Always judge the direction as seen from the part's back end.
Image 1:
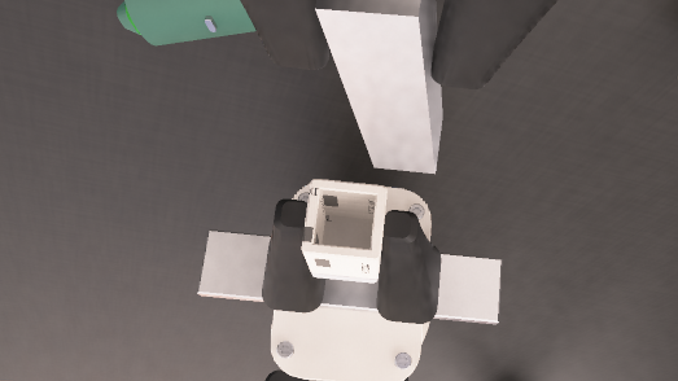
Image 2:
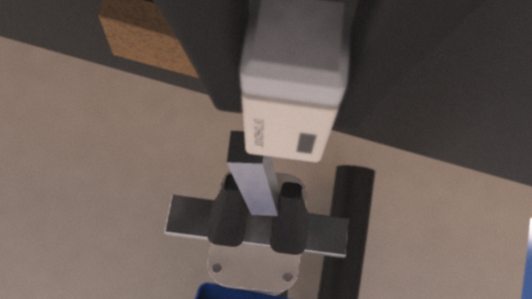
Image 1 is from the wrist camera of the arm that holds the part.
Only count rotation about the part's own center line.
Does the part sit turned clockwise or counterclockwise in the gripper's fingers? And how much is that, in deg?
clockwise, 2°
